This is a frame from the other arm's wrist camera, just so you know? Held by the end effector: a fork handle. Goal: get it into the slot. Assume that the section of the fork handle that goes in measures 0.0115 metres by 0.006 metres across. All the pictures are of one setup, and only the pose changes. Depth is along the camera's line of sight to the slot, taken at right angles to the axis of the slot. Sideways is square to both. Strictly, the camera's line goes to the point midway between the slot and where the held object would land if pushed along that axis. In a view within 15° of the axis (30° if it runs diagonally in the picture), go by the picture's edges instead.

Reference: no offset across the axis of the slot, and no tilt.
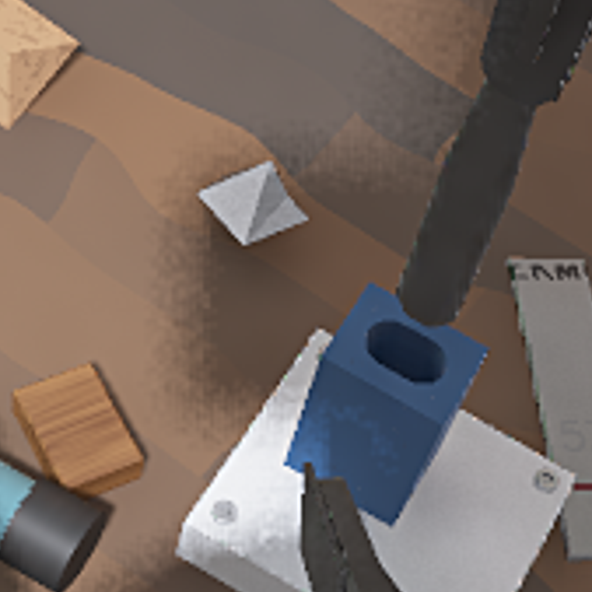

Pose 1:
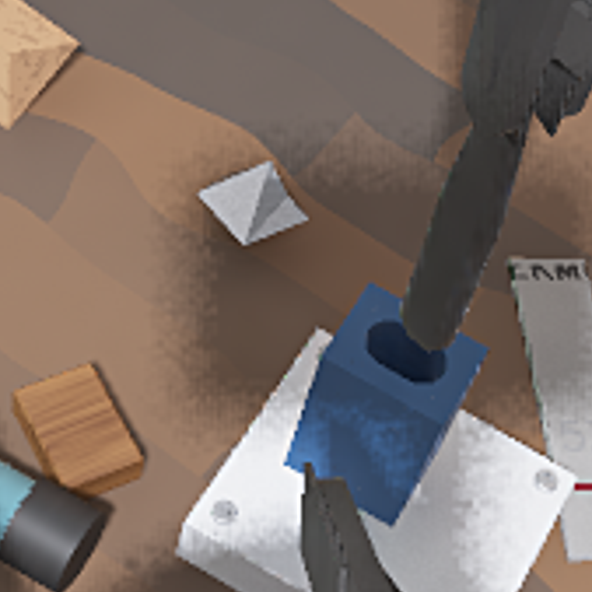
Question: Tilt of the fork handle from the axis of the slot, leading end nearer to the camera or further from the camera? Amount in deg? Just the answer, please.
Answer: 1° further

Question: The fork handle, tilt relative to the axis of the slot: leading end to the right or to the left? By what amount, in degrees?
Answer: 1° right

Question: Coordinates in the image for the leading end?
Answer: (422, 336)

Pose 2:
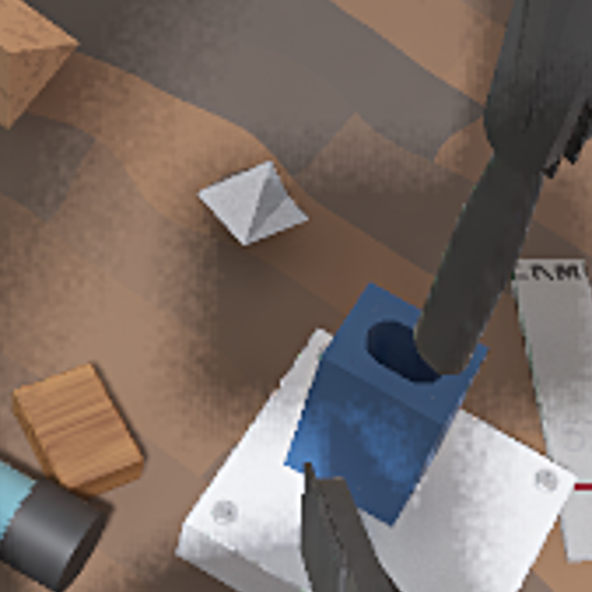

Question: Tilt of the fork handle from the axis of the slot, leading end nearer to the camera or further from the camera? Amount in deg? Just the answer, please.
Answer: 3° further

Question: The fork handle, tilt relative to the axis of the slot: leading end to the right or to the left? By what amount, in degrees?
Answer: 0°

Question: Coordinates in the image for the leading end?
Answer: (435, 358)

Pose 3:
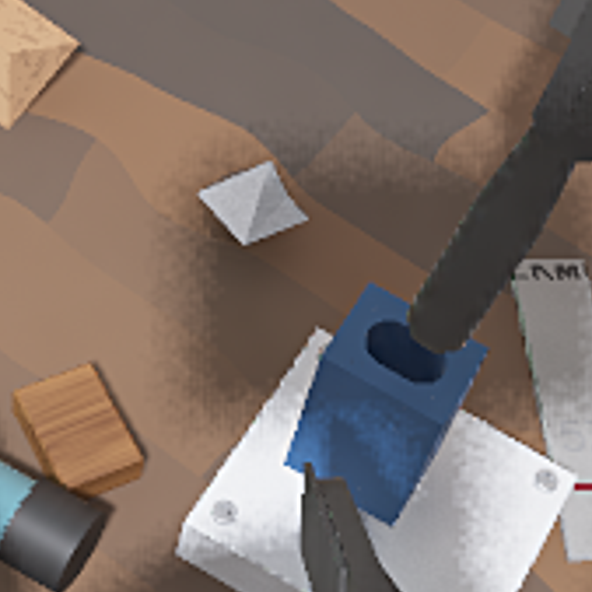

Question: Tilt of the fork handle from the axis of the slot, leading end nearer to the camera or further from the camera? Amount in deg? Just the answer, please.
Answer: 0°

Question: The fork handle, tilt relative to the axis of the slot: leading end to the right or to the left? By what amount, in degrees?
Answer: 6° left

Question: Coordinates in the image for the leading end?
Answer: (428, 339)

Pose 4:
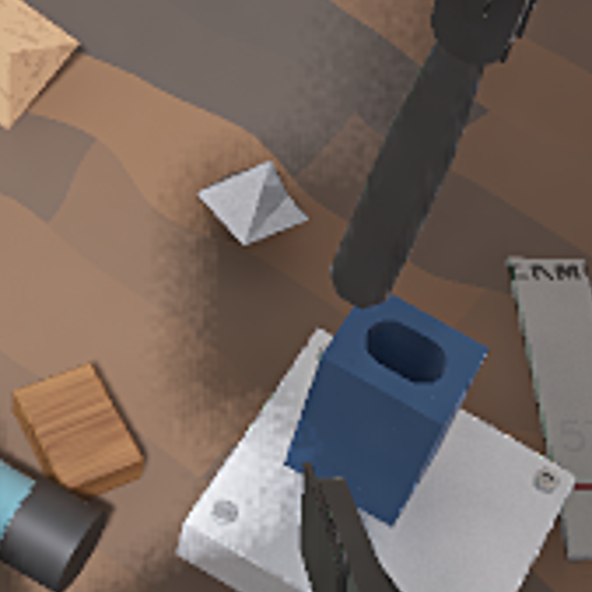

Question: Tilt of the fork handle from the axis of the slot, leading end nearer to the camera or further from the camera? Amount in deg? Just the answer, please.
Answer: 7° nearer

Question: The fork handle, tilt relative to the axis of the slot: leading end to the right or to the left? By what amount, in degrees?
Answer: 4° left

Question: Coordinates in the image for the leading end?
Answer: (352, 296)

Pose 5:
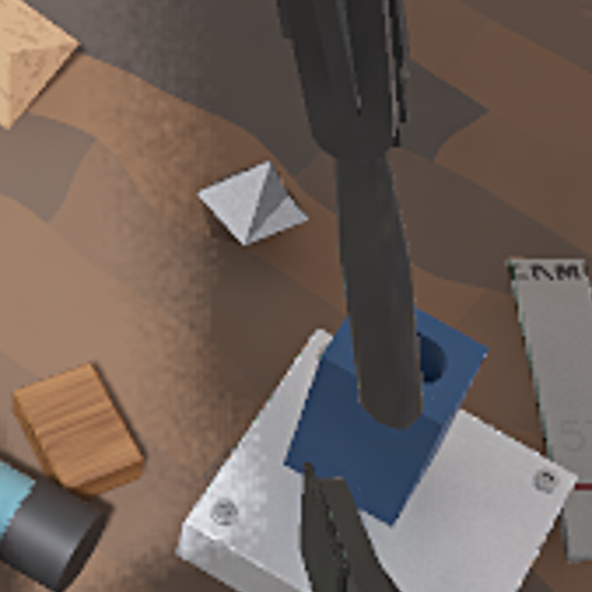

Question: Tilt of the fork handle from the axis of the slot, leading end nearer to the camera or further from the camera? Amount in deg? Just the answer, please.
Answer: 5° nearer

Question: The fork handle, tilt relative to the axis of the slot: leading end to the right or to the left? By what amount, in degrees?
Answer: 20° right

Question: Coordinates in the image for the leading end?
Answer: (393, 419)

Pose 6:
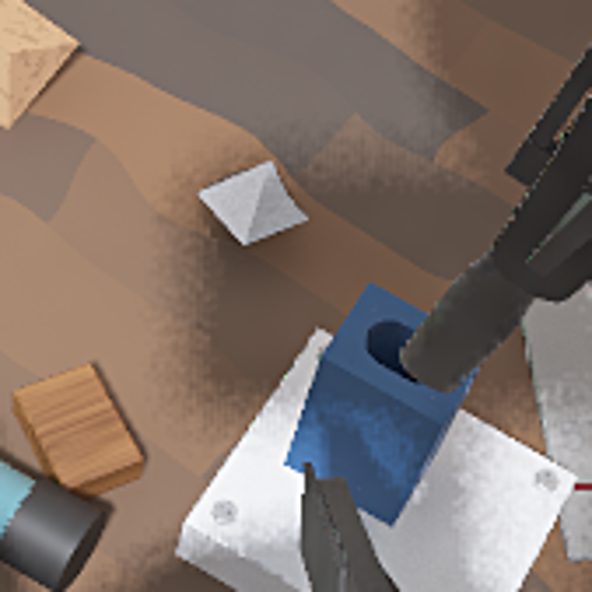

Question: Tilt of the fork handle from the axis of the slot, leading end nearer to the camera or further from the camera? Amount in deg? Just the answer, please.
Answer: 15° further

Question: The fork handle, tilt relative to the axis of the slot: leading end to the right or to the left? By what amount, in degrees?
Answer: 6° left

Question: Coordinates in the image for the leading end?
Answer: (425, 373)

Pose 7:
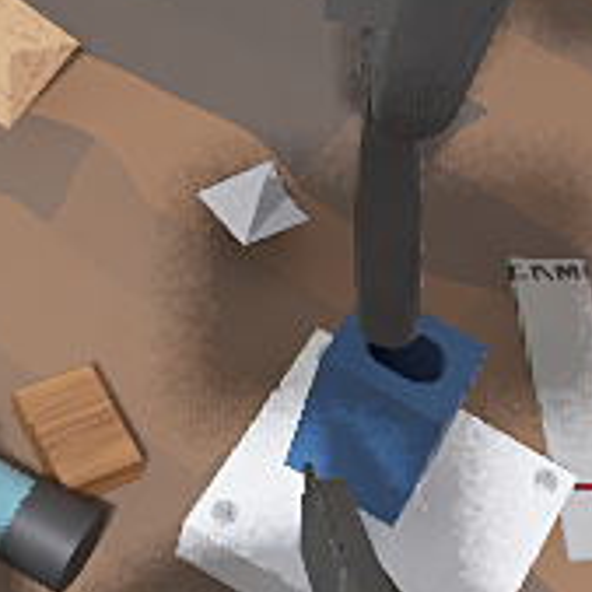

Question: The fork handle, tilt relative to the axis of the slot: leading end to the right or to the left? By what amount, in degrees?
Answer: 11° right

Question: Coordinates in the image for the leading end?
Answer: (386, 338)
